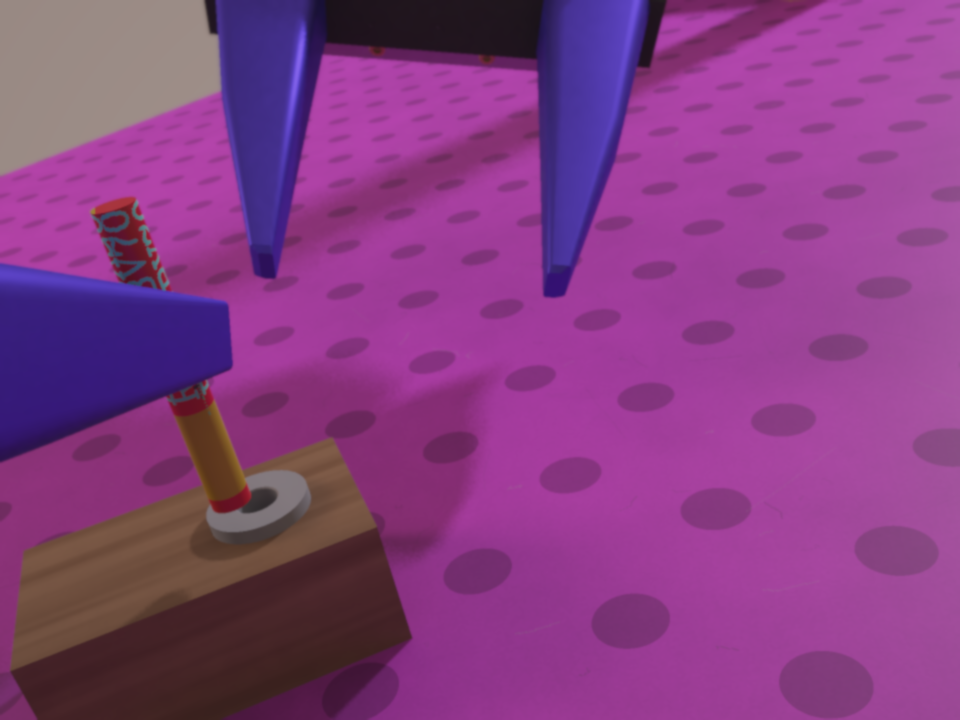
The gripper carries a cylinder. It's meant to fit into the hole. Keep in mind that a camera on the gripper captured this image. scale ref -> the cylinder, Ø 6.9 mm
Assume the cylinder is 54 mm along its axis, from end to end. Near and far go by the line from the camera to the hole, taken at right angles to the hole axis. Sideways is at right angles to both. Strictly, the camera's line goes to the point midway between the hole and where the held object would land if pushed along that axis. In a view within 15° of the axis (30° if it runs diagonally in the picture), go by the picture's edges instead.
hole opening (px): [256, 499]
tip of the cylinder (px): [231, 501]
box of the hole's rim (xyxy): [236, 487, 277, 512]
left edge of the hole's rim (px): [236, 507]
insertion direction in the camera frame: [0.21, 0.87, 0.44]
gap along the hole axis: 6.6 mm
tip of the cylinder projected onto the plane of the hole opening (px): [243, 531]
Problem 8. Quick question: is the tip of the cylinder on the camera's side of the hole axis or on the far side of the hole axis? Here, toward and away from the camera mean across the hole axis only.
camera's side
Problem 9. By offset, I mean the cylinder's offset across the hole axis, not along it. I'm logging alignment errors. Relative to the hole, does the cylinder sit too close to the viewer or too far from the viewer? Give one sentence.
It sits too close to the viewer.
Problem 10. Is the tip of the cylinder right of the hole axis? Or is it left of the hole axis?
left
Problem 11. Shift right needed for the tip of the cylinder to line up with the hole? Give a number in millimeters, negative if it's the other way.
4.1
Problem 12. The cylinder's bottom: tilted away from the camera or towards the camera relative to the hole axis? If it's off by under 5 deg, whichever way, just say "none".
none
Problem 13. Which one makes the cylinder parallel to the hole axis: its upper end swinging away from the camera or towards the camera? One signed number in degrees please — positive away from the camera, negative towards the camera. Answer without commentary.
0
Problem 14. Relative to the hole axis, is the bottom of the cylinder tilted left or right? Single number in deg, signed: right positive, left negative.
0
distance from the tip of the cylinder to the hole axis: 9.6 mm
